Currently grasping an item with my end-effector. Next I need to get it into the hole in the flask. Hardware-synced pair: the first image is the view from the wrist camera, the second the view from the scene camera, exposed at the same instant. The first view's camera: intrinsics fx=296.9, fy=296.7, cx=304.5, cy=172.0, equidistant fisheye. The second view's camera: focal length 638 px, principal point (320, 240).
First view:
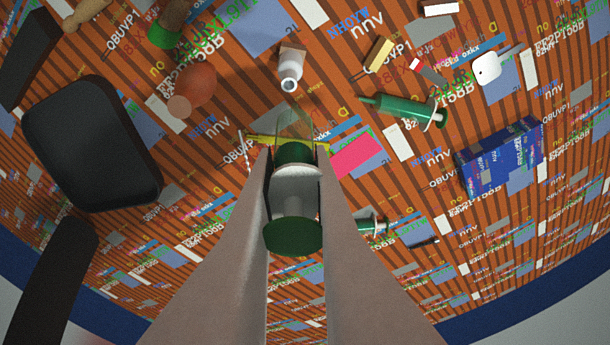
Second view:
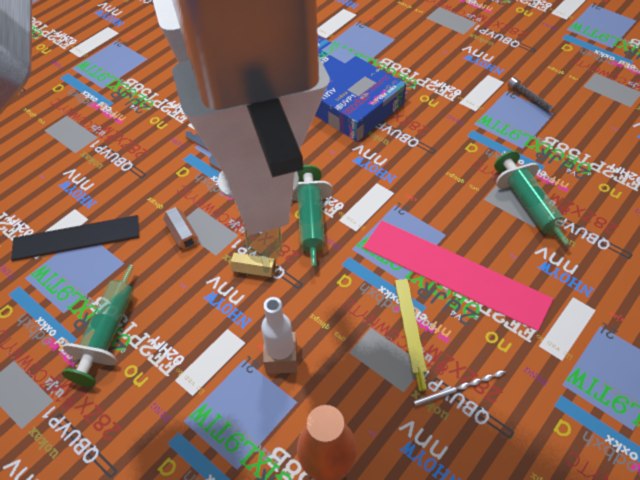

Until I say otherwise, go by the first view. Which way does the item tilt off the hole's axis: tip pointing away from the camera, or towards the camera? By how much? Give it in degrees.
3° towards
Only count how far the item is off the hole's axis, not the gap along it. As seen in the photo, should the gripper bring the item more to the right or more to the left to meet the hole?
It should bring it more to the left.
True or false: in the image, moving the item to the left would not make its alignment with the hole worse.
True
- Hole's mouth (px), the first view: (289, 85)
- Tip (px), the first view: (294, 105)
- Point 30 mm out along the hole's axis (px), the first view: (287, 108)
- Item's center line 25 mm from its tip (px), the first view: (294, 133)
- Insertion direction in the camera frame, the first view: [-0.02, -0.64, 0.77]
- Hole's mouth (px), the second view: (272, 304)
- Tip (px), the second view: (266, 270)
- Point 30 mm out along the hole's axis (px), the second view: (267, 272)
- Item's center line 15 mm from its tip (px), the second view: (264, 251)
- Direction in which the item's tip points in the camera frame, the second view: [-0.02, 0.61, 0.79]
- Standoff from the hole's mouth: 27 mm
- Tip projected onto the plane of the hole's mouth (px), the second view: (271, 299)
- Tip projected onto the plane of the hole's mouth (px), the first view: (295, 84)
